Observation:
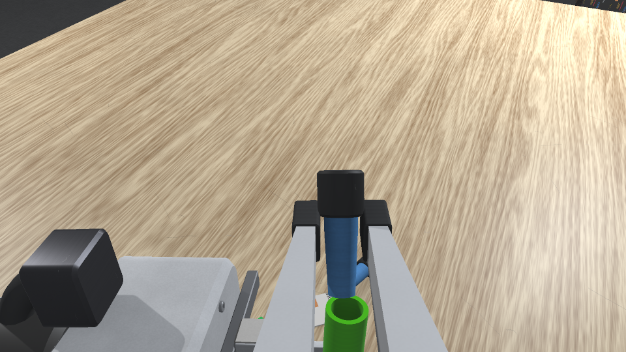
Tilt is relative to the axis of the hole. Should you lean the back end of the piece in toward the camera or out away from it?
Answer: toward
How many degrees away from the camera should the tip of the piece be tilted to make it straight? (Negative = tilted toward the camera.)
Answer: 26°
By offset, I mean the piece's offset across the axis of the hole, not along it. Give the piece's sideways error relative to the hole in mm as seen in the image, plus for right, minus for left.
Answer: -2.5 mm
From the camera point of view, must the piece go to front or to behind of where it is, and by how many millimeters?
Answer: To behind, 6.9 mm
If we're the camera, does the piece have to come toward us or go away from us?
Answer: away from us
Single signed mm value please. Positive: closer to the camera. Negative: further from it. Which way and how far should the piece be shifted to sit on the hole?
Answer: -6.9
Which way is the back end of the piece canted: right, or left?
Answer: It's canted left.
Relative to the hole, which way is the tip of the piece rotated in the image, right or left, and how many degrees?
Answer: Right, 6 degrees
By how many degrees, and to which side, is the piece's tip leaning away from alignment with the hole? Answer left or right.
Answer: 6 degrees, right
